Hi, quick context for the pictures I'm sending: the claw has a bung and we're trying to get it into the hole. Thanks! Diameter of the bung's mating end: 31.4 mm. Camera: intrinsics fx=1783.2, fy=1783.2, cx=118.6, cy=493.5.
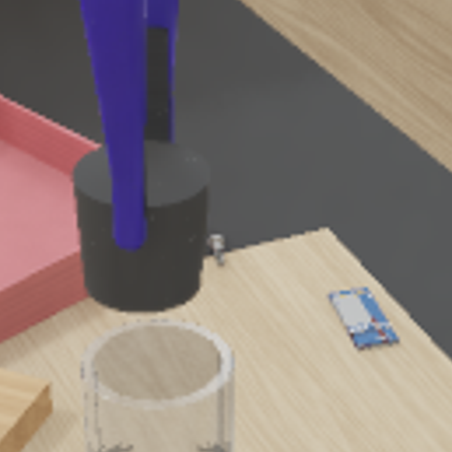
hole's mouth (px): (157, 361)
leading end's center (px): (142, 281)
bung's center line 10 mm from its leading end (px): (142, 247)
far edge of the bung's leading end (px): (141, 251)
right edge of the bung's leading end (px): (201, 280)
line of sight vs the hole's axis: 54.6°
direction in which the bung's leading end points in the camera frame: [0.02, 0.78, 0.63]
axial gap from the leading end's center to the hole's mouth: 14 mm
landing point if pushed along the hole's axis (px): (144, 328)
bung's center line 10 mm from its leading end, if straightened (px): (141, 247)
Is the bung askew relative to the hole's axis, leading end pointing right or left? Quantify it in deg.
left, 1.3°
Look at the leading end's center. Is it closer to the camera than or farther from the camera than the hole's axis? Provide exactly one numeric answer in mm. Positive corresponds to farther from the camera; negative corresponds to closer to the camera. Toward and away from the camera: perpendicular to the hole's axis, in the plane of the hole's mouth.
15
